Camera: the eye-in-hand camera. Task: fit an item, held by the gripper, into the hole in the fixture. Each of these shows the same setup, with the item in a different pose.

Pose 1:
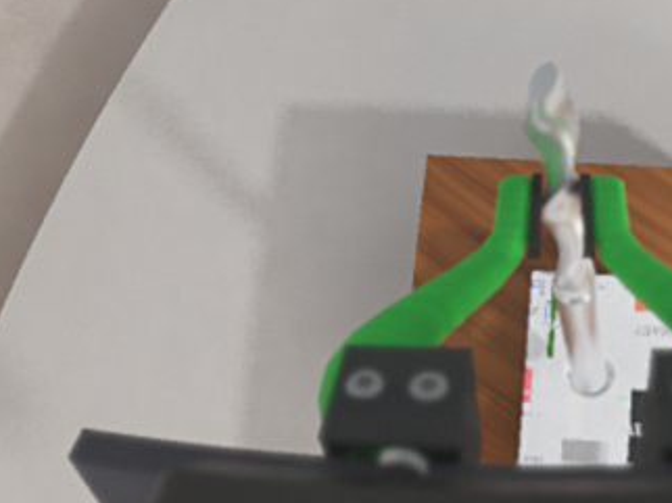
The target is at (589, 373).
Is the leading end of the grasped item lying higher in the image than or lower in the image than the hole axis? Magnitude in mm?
1.8 mm lower

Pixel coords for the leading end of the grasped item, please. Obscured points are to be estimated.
(588, 378)

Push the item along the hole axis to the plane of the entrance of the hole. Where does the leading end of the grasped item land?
(589, 379)

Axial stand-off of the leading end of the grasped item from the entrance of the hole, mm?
Unclear from nearly end-on: probably 7 to 31 mm. A look from the side would help.

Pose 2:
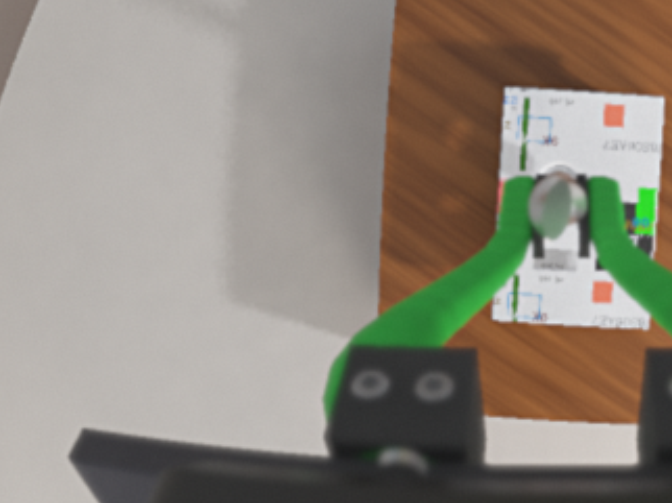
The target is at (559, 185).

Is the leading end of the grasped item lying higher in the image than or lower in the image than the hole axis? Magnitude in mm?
1.1 mm higher

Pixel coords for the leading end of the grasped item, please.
(558, 182)

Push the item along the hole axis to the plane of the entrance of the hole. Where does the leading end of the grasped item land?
(559, 181)

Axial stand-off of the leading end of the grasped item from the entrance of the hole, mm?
Unclear from nearly end-on: probably 3 to 28 mm. A look from the side would help.

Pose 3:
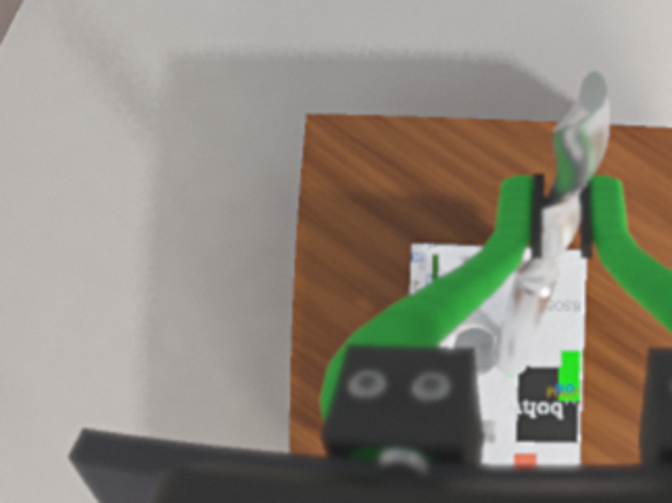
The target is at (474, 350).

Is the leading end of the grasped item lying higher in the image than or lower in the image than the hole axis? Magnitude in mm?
2.6 mm lower

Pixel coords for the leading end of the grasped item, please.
(509, 360)

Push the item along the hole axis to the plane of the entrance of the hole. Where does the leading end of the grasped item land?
(509, 359)

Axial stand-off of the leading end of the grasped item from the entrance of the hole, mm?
Unclear from nearly end-on: probably 0 to 20 mm. A look from the side would help.

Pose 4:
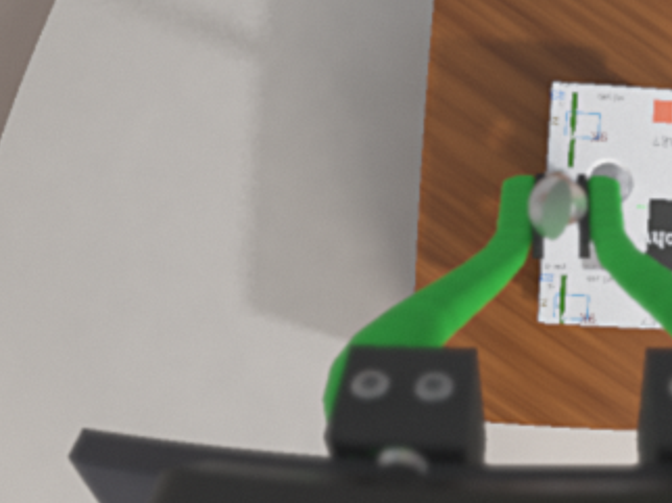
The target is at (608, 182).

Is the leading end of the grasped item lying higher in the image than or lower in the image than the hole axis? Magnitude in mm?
0.0 mm

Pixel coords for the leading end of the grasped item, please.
(558, 182)

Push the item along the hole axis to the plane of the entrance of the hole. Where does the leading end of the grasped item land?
(558, 182)

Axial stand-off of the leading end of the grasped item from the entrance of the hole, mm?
Unclear from nearly end-on: probably 0 to 22 mm. A look from the side would help.

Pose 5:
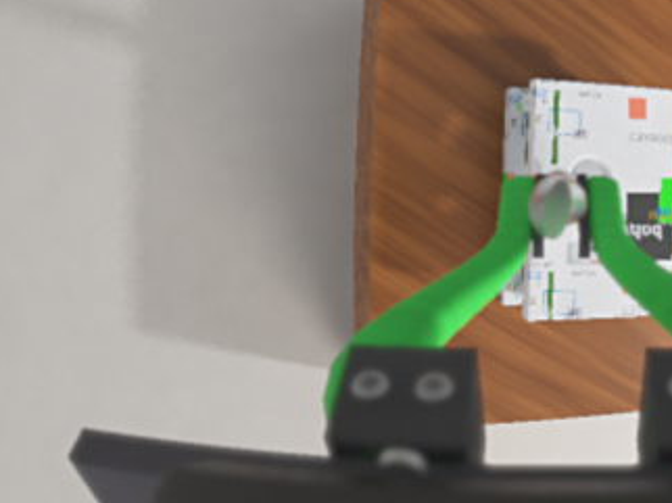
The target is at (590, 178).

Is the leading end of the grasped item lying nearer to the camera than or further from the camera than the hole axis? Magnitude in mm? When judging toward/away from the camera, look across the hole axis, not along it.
11.8 mm nearer

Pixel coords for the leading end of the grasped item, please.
(559, 183)

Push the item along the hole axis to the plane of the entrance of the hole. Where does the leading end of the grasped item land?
(554, 183)

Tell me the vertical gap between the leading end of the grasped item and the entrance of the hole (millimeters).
4.3

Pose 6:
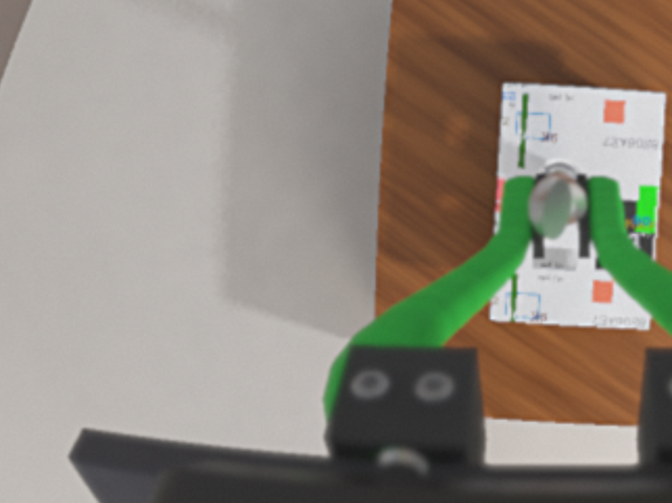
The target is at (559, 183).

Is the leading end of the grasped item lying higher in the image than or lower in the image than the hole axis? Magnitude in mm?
0.0 mm

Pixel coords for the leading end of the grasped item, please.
(559, 183)

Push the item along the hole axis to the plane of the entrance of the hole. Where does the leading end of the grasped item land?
(559, 183)

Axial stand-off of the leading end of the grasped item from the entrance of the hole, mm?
Unclear from nearly end-on: probably 0 to 23 mm. A look from the side would help.
